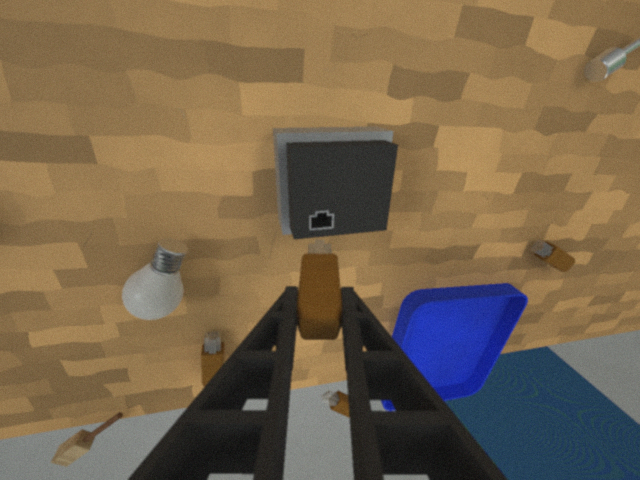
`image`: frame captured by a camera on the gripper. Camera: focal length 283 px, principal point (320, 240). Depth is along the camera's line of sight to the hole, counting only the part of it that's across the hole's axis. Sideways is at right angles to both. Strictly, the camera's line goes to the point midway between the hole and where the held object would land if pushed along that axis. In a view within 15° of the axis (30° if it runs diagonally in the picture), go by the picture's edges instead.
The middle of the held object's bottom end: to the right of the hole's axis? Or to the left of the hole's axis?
left
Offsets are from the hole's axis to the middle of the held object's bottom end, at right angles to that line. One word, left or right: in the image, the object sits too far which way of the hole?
left
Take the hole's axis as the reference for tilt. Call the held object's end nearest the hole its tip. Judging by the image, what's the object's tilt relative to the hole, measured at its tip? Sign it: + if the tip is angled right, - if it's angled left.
13°
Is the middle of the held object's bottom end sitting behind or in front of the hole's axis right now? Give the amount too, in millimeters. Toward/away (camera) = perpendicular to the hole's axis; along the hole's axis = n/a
behind, 5.3 mm
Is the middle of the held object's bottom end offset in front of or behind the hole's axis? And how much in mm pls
behind, 5.3 mm
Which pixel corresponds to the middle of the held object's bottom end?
(319, 248)
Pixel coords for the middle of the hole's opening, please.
(321, 222)
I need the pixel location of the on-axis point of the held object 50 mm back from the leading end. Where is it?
(319, 318)
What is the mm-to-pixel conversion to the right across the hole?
1.8
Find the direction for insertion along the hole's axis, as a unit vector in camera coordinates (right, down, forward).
[-0.23, -0.46, 0.86]
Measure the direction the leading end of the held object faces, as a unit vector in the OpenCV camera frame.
[0.00, -0.50, 0.86]
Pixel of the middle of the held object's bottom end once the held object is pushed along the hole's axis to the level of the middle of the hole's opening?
(313, 235)
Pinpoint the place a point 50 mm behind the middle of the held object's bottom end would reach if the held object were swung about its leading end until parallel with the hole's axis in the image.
(350, 311)
